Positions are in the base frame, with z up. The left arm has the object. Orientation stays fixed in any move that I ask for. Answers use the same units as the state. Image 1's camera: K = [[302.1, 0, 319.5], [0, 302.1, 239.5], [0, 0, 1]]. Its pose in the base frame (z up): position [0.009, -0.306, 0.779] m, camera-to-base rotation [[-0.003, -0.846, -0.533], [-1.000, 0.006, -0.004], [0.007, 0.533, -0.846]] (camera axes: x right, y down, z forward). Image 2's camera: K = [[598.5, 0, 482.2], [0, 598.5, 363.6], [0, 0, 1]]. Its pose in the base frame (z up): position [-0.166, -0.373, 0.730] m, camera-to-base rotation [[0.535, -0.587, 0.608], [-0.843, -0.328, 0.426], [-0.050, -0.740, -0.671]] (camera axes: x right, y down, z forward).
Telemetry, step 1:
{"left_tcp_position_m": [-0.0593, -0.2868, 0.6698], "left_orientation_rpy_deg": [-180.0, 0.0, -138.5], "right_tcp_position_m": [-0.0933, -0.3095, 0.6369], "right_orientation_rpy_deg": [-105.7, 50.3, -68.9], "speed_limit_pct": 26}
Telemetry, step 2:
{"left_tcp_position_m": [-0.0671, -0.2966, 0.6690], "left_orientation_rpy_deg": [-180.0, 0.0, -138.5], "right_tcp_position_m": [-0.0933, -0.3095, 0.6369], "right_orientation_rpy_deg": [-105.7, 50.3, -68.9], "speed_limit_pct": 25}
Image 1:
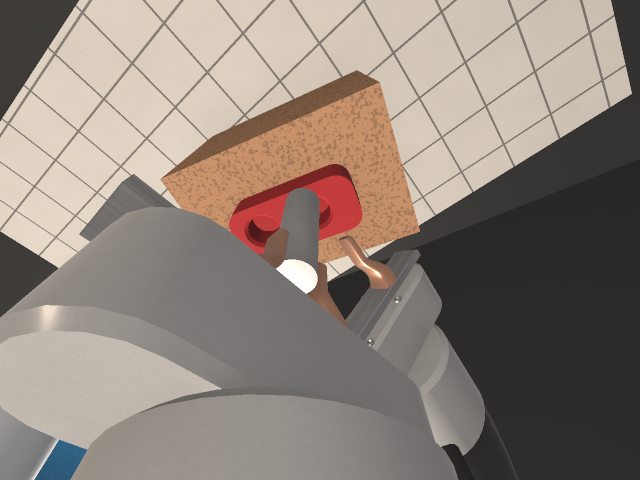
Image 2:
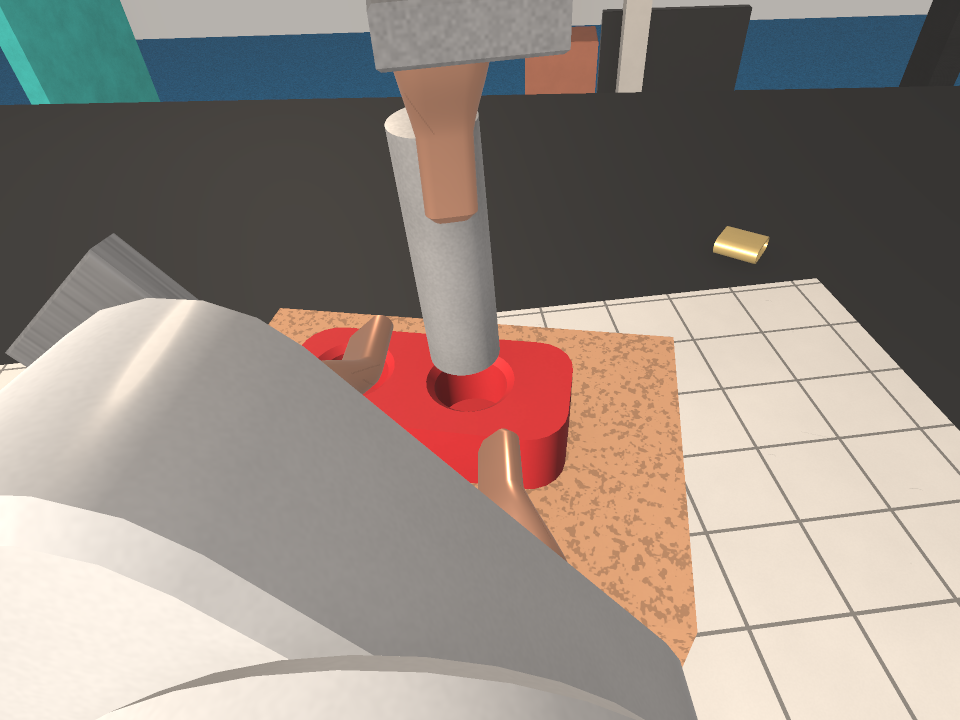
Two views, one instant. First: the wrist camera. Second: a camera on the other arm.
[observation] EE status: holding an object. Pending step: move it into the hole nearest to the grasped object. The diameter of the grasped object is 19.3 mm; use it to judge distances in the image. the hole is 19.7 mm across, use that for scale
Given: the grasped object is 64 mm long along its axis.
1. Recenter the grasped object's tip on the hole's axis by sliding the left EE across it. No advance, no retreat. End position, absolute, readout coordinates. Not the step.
[-0.0744, -0.3029, 0.6690]

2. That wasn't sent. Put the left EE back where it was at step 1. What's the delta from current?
[0.0078, 0.0098, 0.0008]
